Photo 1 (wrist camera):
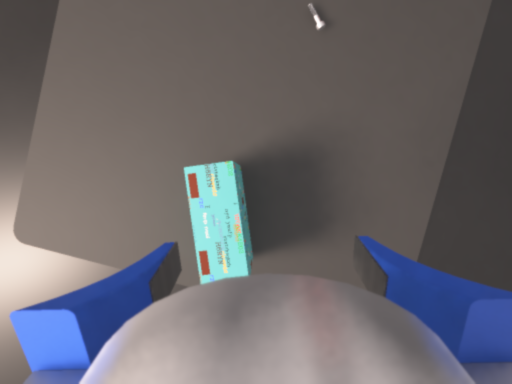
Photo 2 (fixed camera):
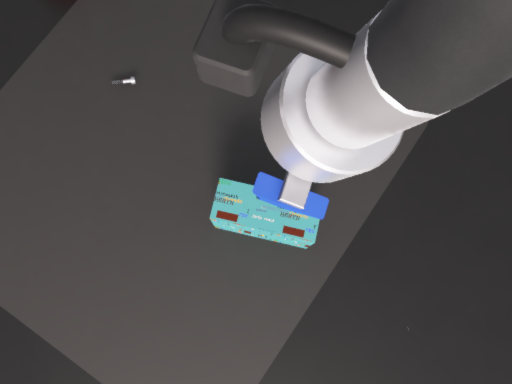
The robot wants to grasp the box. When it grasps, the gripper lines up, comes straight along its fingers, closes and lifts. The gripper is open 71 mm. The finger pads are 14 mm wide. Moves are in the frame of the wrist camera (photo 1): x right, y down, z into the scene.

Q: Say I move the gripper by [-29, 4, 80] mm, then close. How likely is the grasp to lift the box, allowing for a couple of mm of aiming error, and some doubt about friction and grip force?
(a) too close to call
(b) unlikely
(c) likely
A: c

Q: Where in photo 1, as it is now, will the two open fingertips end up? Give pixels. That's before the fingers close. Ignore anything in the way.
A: [172, 234] and [270, 231]

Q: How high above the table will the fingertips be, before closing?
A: 60 mm

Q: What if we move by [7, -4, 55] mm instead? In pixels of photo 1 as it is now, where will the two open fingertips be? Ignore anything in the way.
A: [217, 228] and [331, 224]
